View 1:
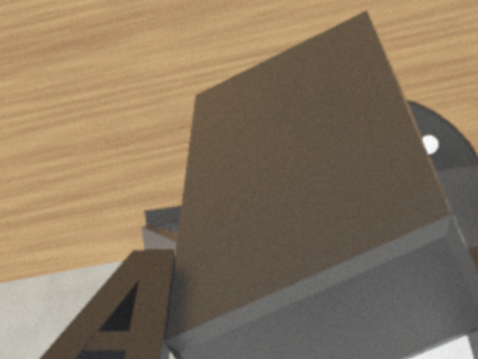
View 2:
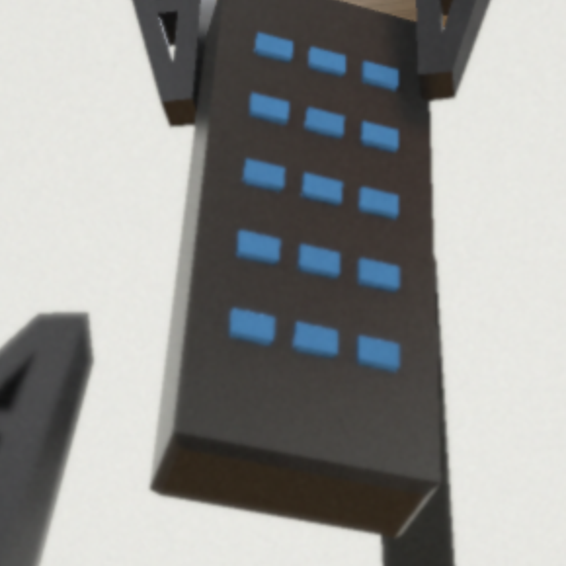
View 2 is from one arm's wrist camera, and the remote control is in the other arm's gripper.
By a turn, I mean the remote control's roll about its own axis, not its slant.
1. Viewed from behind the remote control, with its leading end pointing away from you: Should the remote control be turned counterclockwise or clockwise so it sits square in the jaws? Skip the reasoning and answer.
clockwise
